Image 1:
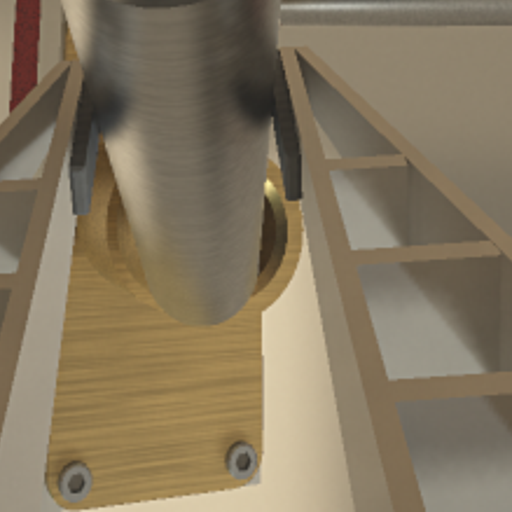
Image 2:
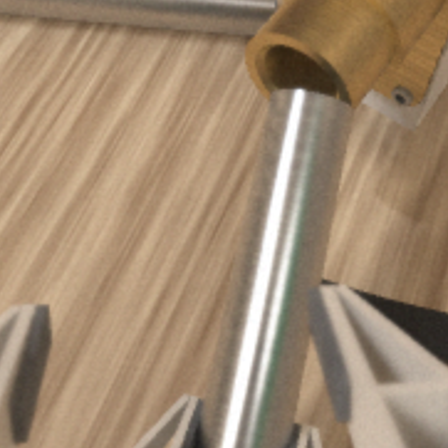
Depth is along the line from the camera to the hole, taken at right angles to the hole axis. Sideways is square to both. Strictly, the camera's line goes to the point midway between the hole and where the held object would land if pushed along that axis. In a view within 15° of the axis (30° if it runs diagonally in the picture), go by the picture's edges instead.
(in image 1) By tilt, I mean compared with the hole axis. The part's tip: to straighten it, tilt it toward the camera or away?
Toward, by 28°.
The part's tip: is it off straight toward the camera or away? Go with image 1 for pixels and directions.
Away, by 28°.
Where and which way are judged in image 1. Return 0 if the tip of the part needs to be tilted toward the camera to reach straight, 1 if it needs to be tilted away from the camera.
0
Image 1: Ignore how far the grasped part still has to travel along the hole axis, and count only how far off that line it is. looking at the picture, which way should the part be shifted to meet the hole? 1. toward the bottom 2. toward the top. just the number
2
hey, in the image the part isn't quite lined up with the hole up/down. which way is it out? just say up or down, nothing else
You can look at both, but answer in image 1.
down
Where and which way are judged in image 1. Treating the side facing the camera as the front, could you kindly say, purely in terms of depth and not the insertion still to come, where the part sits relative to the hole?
In front of it
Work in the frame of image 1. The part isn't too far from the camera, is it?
No, it isn't.
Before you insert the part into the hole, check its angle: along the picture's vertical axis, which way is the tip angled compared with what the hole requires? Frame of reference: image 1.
Down
